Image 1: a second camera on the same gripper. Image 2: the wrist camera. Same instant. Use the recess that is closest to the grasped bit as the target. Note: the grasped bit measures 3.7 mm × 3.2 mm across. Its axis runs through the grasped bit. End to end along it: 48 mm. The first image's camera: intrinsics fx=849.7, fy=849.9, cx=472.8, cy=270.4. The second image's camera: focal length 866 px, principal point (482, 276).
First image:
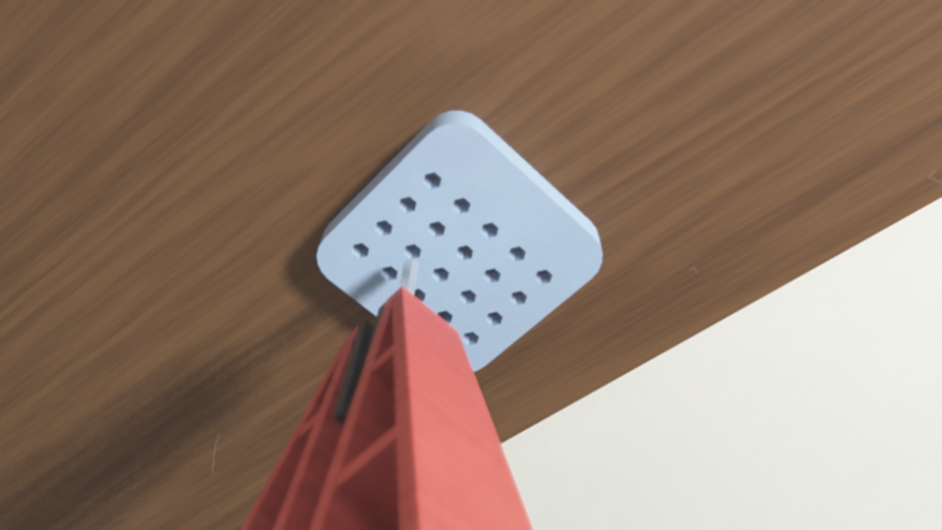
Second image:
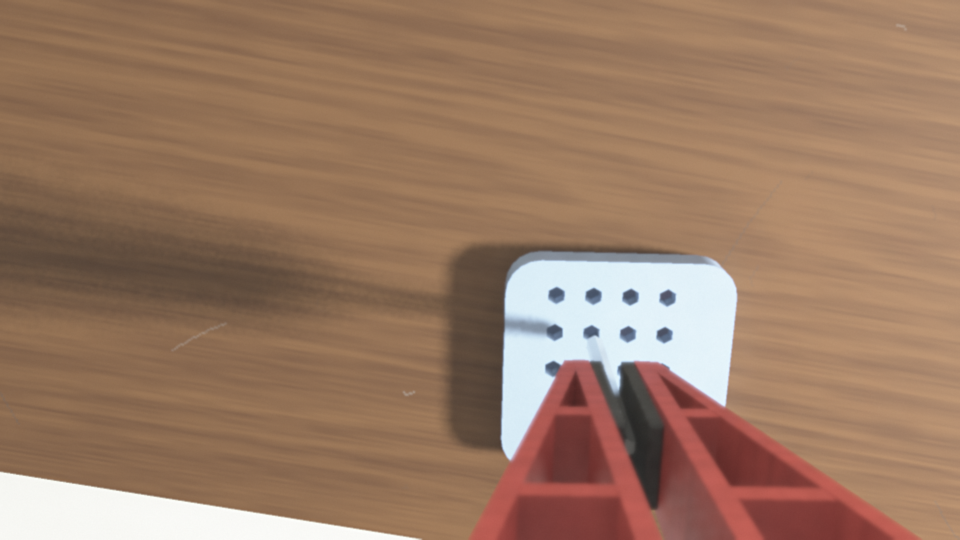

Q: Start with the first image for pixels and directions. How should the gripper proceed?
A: It's lined up and straight, so slide it straight in.
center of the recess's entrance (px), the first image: (412, 251)
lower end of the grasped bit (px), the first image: (411, 264)
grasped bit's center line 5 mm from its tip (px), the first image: (409, 276)
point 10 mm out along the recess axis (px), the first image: (408, 274)
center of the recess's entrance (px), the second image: (591, 333)
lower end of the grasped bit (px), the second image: (594, 343)
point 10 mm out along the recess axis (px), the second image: (596, 349)
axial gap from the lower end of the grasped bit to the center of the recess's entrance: 6 mm
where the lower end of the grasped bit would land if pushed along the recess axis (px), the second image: (591, 334)
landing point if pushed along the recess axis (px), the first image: (413, 252)
